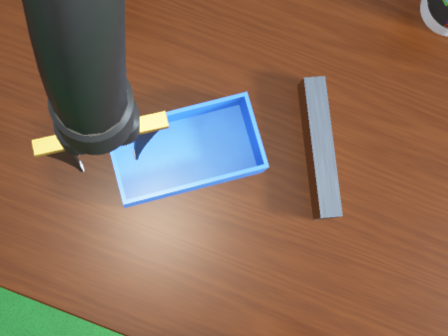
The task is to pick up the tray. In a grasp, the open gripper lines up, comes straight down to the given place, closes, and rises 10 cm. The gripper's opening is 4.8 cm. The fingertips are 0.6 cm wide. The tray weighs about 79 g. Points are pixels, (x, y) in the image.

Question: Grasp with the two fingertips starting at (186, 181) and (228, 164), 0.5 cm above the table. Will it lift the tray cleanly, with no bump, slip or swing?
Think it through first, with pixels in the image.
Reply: Way in: clear.
Between the pads: nothing. They close 0.2 cm short of it.
Answer: No.
